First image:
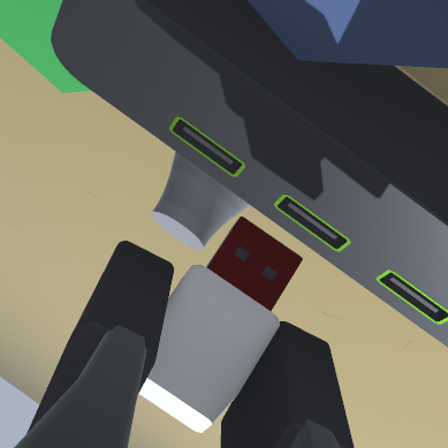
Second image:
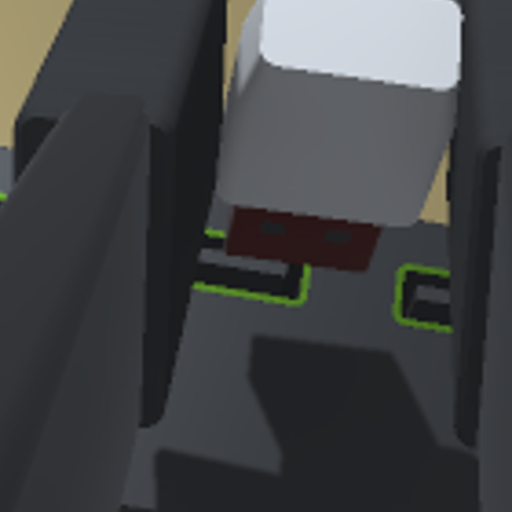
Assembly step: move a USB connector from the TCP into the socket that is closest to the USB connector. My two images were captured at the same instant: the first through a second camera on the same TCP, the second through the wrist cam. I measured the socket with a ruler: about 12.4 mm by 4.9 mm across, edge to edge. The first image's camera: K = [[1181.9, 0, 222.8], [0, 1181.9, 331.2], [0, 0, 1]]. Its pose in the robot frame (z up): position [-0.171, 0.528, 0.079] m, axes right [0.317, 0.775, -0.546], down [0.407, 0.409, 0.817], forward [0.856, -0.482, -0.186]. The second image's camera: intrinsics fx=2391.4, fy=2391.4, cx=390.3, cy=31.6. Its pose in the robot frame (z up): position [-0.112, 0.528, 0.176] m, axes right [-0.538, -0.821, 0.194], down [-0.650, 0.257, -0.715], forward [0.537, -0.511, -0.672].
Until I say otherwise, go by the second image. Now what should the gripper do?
Swing the USB connector's back end 2° to the far side, pivoting on its tip. Turn it 3° clockwise, as seen from its back end. Shift the USB connector 4.8 mm left and 1.1 mm to the far side. Then push it straight in.
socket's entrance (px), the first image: (312, 223)
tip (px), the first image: (268, 241)
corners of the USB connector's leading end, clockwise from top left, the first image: (241, 214), (304, 257), (294, 267), (233, 225)
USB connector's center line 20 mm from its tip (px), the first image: (206, 339)
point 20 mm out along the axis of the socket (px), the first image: (252, 319)
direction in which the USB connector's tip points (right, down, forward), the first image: [0.49, -0.78, 0.40]
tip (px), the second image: (297, 241)
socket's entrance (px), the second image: (231, 264)
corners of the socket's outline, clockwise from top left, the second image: (164, 227), (305, 252), (299, 300), (156, 276)
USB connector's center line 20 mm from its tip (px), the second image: (335, 116)
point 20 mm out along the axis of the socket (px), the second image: (263, 138)
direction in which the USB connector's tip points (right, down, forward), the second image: [-0.18, 0.55, 0.82]
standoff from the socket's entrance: 8.2 mm
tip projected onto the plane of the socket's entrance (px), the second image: (282, 290)
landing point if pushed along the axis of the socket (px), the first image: (292, 203)
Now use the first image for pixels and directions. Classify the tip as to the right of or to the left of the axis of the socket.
left
